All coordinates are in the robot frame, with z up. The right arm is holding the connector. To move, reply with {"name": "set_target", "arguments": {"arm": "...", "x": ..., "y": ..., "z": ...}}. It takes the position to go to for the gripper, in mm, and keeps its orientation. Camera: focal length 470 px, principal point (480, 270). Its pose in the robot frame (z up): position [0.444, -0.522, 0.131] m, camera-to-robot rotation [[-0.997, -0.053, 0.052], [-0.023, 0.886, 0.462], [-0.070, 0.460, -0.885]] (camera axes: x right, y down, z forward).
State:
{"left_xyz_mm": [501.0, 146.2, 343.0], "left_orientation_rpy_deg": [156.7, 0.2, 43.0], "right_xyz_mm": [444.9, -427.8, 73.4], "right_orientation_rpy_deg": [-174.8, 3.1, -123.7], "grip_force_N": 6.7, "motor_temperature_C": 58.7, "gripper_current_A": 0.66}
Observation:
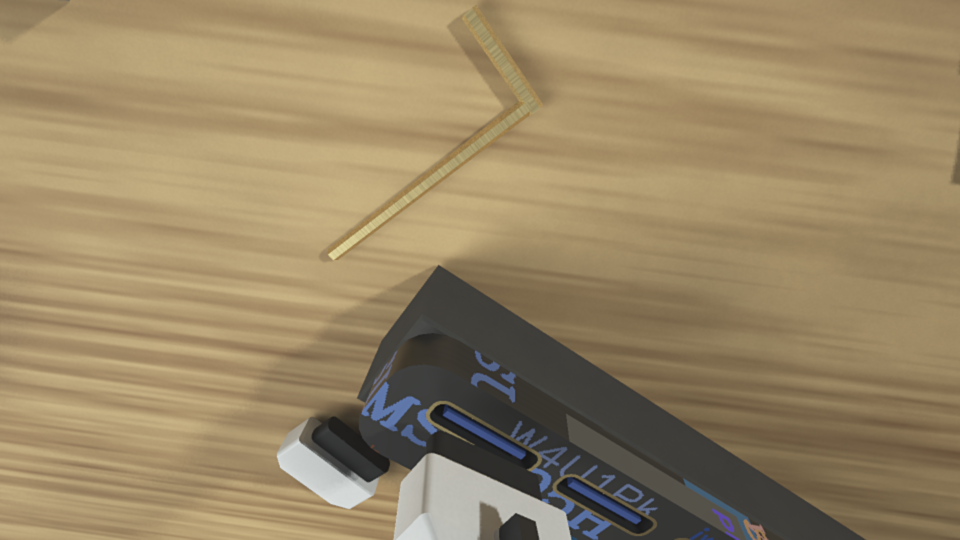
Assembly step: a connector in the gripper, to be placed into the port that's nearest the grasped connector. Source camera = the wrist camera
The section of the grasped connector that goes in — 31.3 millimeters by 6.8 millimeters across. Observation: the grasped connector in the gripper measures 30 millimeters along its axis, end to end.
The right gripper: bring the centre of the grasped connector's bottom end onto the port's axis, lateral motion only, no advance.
{"name": "set_target", "arguments": {"arm": "right", "x": 445.1, "y": -427.8, "z": 73.4}}

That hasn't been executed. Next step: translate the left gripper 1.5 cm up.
{"name": "set_target", "arguments": {"arm": "left", "x": 501.0, "y": 146.2, "z": 358.0}}
